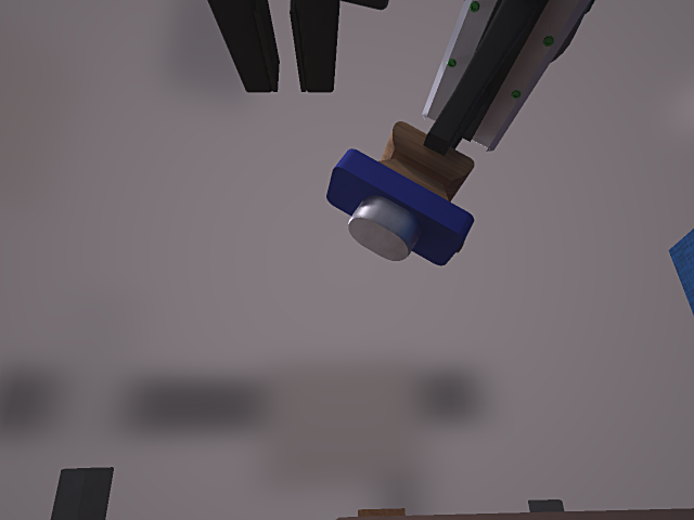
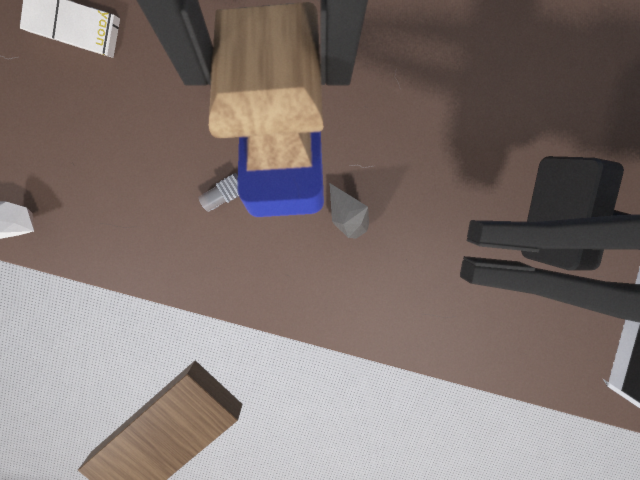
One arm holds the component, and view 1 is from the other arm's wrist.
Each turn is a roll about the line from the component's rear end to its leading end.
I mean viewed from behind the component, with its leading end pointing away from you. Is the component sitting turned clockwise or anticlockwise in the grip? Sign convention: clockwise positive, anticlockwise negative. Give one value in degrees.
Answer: -2.3
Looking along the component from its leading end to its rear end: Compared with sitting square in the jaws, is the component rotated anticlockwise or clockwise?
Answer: clockwise
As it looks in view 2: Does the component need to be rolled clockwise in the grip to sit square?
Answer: yes
